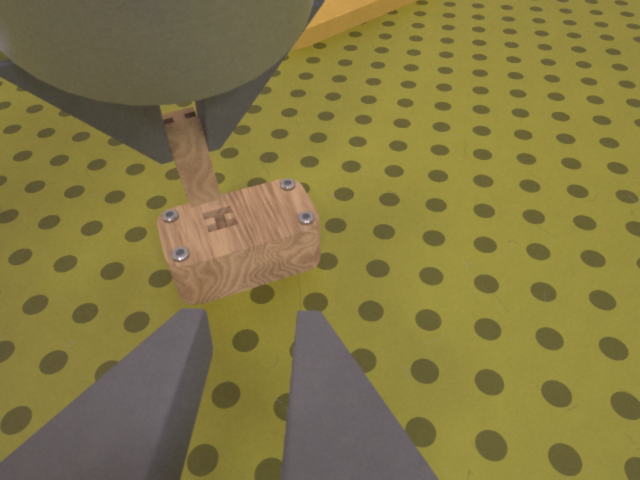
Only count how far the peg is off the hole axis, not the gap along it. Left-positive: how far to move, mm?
-4 mm
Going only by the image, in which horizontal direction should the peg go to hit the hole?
Rightward
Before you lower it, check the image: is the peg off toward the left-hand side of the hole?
Yes
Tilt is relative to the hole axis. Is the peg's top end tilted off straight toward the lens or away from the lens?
Away from the lens, 5.1 degrees.
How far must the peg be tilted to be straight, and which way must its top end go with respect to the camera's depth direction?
5.1 degrees, top end toward the camera
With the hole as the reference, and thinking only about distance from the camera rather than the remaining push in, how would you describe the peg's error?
Closer to the camera than the target
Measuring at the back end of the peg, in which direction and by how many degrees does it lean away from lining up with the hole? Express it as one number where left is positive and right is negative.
+2.5°
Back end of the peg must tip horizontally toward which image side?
Right
